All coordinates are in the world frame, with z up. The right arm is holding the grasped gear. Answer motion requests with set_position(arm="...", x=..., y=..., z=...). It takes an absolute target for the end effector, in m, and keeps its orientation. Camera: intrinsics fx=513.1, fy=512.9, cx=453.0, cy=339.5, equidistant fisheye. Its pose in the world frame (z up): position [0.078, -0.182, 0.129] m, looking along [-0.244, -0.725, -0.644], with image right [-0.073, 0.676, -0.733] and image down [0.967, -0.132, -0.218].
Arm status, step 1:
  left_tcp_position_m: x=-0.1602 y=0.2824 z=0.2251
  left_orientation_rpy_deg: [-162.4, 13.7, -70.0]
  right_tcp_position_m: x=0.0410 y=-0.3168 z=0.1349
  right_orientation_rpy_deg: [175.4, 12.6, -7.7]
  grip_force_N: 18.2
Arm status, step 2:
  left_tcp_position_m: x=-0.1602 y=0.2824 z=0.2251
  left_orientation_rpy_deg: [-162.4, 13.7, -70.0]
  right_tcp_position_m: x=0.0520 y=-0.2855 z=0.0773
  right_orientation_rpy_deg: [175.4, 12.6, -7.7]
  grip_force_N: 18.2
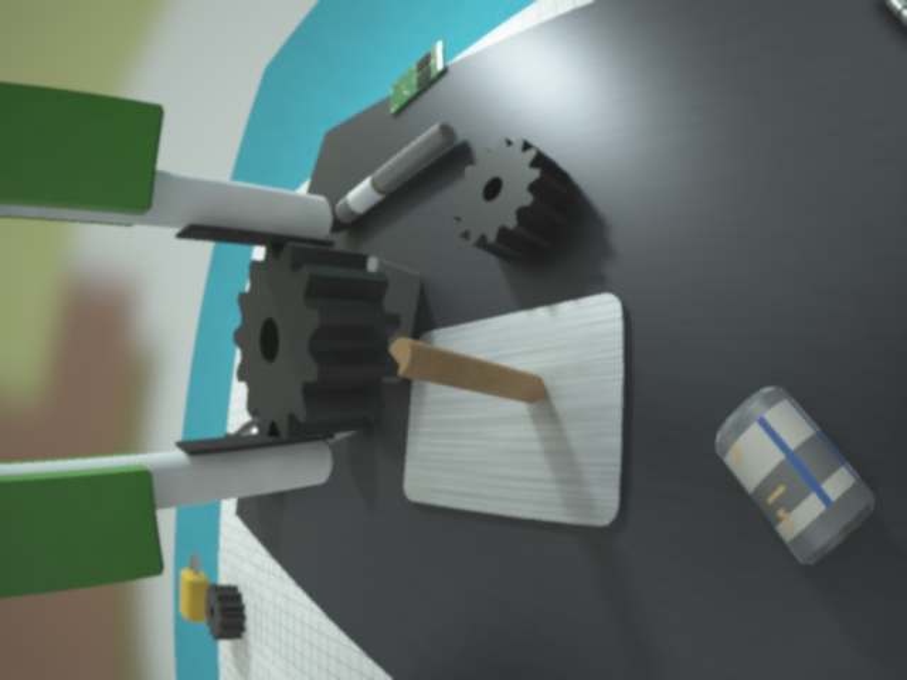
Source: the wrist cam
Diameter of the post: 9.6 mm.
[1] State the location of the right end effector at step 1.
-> x=0.0410 y=-0.3168 z=0.1349

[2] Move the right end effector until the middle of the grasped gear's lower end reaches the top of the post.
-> set_position(arm="right", x=0.0522, y=-0.2863, z=0.0605)

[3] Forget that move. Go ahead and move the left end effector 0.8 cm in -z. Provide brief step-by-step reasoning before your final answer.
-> Now at x=-0.1602 y=0.2824 z=0.2251
Move by x=0.0000 y=0.0000 z=-0.0080
x: -0.1602 + 0.0000 = -0.1602
y: 0.2824 + 0.0000 = 0.2824
z: 0.2251 - 0.0080 = 0.2171
So: set_position(arm="left", x=-0.1602, y=0.2824, z=0.2171)
